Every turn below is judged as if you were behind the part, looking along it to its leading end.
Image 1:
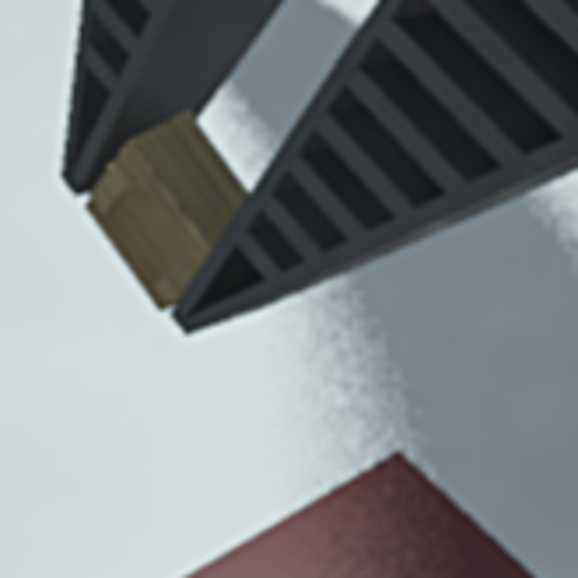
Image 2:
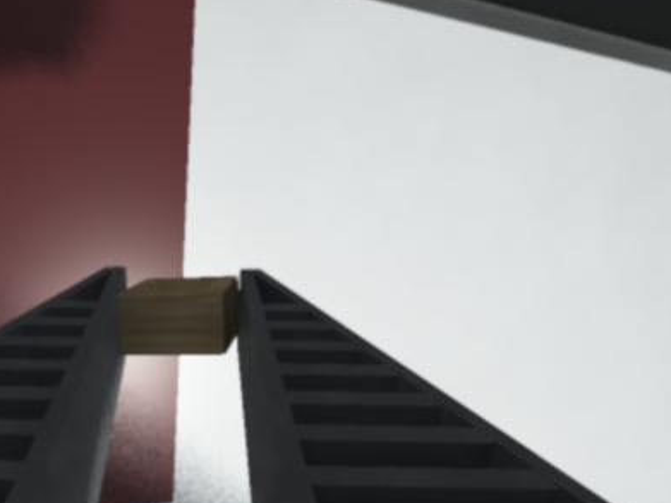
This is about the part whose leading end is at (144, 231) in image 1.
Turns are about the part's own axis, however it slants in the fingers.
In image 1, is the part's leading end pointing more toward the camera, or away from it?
Toward

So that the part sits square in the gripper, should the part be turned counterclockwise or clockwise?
Clockwise

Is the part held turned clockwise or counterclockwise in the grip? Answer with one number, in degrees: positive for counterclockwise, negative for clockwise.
13
